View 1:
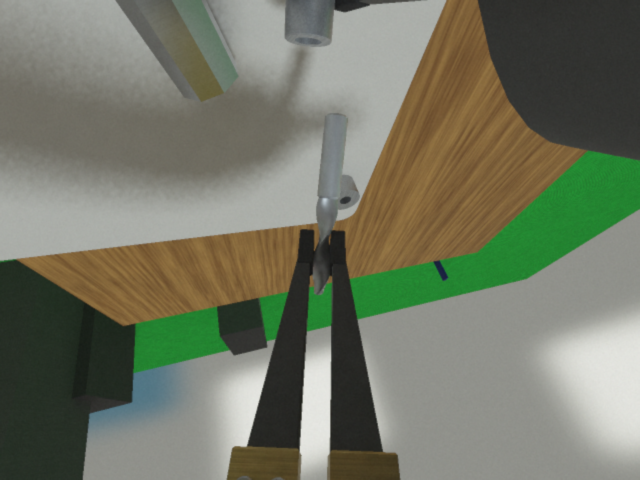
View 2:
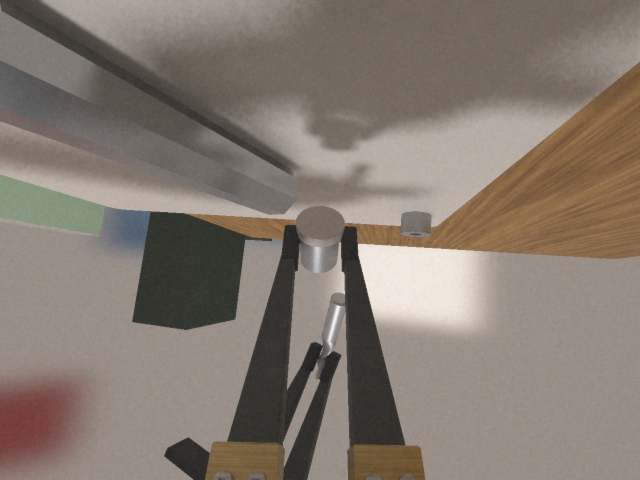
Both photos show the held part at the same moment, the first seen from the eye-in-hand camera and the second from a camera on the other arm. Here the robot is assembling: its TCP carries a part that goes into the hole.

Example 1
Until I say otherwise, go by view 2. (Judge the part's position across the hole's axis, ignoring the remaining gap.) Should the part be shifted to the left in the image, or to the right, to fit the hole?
It should be shifted to the left.
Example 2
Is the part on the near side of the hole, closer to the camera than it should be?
Yes
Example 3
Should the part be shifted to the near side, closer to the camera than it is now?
No
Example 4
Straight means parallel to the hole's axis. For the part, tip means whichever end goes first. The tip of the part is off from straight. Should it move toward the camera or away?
toward
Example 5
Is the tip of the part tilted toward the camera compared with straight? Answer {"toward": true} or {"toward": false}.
{"toward": false}
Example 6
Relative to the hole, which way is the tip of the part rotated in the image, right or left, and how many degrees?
Right, 5.6 degrees
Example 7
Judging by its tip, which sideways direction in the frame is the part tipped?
Right
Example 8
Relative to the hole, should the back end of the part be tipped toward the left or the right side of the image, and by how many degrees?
Toward the right side, 5.6 degrees
